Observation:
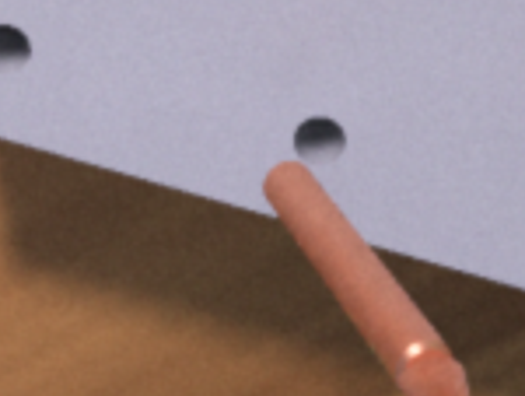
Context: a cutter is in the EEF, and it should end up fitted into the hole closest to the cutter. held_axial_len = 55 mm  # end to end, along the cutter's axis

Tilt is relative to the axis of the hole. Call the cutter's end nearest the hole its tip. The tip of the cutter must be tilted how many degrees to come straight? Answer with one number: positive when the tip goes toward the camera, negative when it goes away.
-4.0°
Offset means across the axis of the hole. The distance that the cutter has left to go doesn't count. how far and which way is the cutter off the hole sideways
2.7 mm left
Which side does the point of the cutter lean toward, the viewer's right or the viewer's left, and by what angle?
The viewer's left, 19.1°
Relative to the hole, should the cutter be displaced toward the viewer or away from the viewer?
Away from the viewer
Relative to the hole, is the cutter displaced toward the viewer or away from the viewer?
Toward the viewer
